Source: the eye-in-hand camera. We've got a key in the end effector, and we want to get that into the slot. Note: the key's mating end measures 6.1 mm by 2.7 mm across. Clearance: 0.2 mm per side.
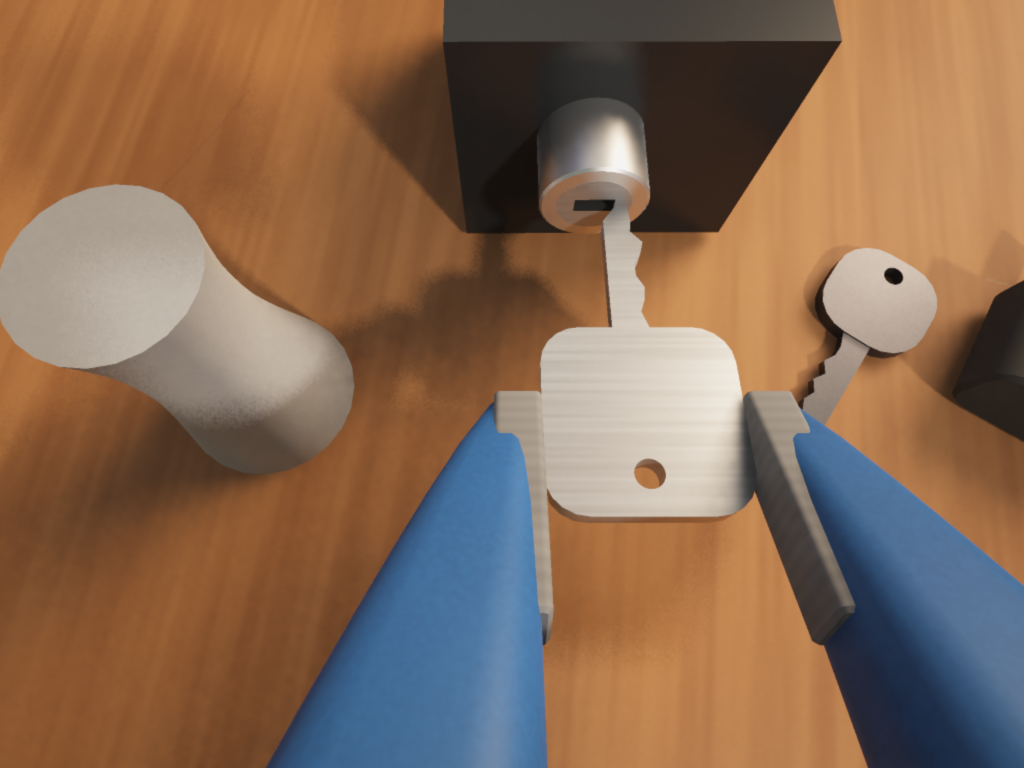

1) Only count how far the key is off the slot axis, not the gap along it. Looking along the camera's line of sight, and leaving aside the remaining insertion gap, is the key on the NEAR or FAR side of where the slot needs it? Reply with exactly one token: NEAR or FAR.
FAR

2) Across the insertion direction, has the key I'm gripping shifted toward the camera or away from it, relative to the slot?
It has shifted away from the camera.

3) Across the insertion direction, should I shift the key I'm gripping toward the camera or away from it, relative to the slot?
I should shift it toward the camera.

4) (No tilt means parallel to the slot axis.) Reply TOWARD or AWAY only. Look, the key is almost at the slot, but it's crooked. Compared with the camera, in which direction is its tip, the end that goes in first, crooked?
AWAY

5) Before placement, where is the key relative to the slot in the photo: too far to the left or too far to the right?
It's too far to the right.
